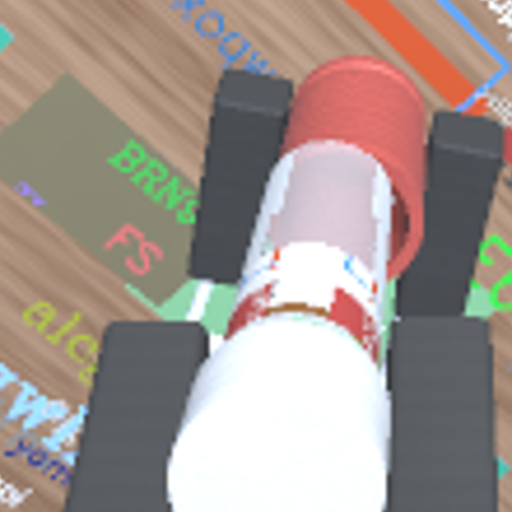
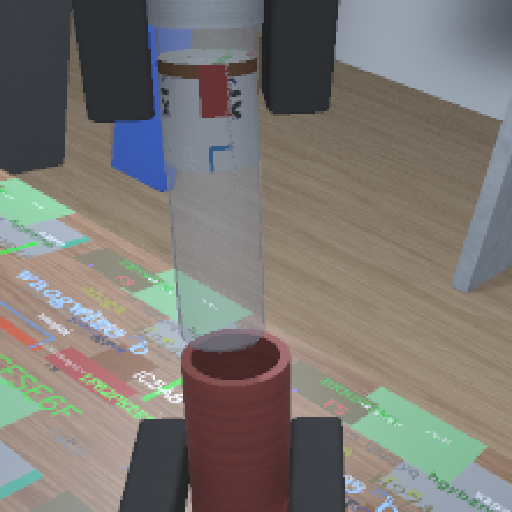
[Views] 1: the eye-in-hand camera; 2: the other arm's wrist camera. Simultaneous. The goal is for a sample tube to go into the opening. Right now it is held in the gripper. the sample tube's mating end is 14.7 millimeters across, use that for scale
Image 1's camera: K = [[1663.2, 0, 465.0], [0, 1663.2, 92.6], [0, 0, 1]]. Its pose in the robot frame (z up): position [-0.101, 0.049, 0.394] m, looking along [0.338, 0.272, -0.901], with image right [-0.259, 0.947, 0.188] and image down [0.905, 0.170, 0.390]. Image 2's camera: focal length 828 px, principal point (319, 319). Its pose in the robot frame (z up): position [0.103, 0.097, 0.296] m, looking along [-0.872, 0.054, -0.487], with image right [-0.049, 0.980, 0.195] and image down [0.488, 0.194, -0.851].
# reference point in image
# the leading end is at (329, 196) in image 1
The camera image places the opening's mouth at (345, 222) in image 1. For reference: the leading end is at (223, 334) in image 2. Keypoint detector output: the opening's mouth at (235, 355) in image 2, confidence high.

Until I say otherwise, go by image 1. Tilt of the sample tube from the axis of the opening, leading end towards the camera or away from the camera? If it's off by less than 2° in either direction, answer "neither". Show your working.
Leading end at (329, 196)
50 mm back along its center line: (291, 405)
If it were straight, that would be at (293, 428)
The difference has a component of 22.5 px towards the camera
At about 9.77 px/mm, that's 22.5 / 9.77 = 2.3 mm
Its rear end leans asin(2.3 / 50) = 3° that way, so its leading end points away from the camera
So: away
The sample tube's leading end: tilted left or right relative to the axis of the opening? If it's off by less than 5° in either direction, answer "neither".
neither
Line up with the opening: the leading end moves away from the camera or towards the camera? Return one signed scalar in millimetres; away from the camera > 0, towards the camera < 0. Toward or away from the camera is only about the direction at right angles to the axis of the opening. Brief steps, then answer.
Image 1: leading end at (329, 196), opening at (345, 222)
Image 2: leading end at (223, 334), opening at (235, 355)
Let g be the gap along the axis, d the offset away from image 1's camera, and s the offset to the right in image 1
s ≈ -2.2 mm
In image 1 it looks -2.8 mm out along the axis: 0.43 g + 0.9 d + 0.01 s = -2.8
In image 2 it looks 3.8 mm out along the axis: 0.85 g - 0.52 d - 0.03 s = 3.8
Solving: g = 1.9 mm, d = -4.0 mm
So: +4.0
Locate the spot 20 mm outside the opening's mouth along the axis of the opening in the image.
(334, 301)
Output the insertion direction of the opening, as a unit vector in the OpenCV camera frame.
[-0.01, -0.35, 0.94]
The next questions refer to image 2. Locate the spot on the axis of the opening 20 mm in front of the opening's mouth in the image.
(231, 248)
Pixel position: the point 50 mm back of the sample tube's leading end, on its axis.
(205, 31)
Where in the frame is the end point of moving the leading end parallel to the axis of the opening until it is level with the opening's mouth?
(223, 343)
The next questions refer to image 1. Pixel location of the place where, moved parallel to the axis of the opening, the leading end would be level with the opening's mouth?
(330, 190)
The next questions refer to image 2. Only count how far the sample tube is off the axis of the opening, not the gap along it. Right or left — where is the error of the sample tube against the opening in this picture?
Left
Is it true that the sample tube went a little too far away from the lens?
Yes
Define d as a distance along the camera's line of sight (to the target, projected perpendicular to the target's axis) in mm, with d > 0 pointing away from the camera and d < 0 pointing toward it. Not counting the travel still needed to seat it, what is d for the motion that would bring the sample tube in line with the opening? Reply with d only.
-4.1
